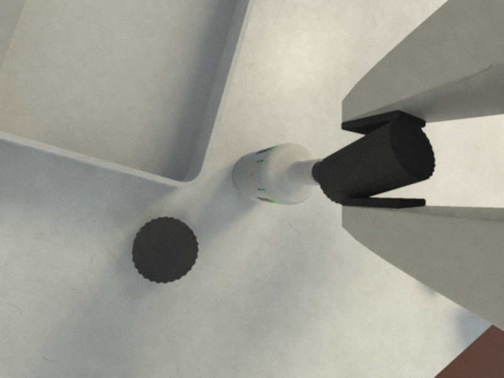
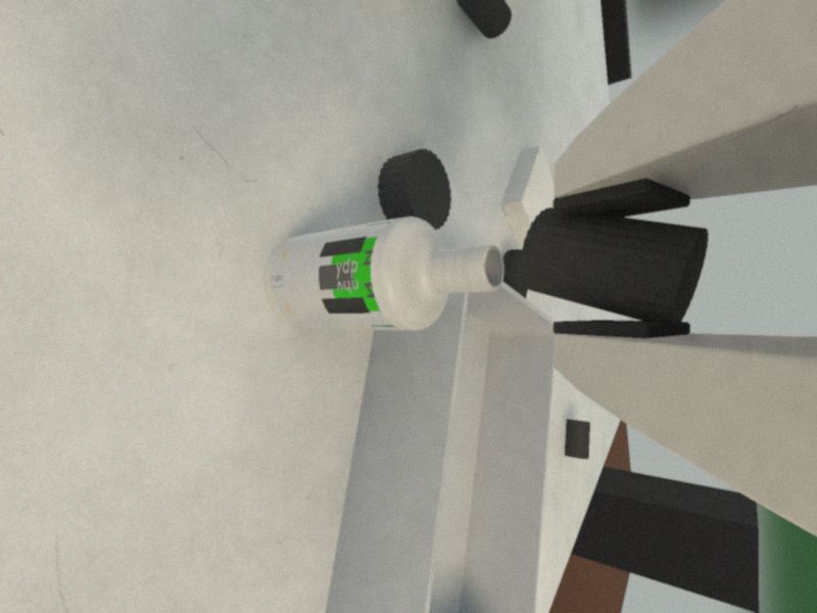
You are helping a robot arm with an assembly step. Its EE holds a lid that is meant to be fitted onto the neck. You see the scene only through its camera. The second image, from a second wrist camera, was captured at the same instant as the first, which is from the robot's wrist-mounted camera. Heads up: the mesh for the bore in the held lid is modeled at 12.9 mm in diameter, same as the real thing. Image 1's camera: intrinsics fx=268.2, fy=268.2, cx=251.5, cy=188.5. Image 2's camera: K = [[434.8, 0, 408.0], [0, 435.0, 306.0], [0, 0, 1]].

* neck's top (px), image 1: x=321, y=172
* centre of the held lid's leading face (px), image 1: x=337, y=179
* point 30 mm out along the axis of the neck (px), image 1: x=382, y=167
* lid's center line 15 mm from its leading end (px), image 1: x=370, y=165
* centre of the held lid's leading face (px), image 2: x=541, y=250
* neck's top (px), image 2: x=494, y=267
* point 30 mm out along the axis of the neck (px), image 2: x=635, y=257
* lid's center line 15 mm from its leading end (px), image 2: x=610, y=263
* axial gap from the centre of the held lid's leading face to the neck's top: 11.1 mm
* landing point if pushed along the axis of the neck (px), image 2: x=495, y=254
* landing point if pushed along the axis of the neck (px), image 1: x=319, y=180
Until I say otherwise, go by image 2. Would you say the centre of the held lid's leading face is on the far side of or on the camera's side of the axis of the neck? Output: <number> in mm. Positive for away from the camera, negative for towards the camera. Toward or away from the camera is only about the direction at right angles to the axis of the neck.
1.3
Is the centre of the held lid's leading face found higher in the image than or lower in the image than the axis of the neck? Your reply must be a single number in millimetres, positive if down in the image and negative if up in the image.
-3.2
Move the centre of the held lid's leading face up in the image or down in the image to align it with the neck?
down
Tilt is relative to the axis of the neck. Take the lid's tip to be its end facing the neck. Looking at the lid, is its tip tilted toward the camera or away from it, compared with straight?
away
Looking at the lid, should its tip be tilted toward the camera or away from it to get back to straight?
toward
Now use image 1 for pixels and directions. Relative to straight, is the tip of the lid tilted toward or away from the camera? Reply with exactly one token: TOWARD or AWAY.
TOWARD
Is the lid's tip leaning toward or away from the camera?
It's leaning toward the camera.
